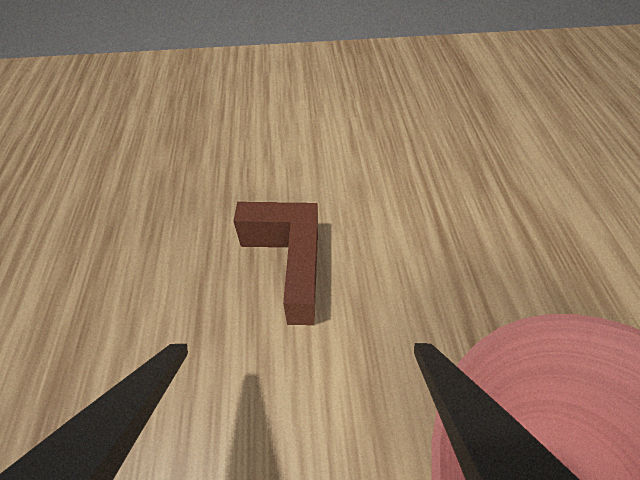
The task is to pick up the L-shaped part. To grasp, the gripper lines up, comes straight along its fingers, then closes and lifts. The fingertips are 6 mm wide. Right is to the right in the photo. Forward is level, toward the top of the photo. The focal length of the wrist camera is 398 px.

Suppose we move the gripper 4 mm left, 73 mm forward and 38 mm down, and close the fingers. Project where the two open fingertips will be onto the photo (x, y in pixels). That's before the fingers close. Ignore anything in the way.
(219, 259) and (380, 258)

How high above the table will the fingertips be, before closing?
28 mm

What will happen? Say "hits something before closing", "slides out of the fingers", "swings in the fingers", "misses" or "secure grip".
secure grip
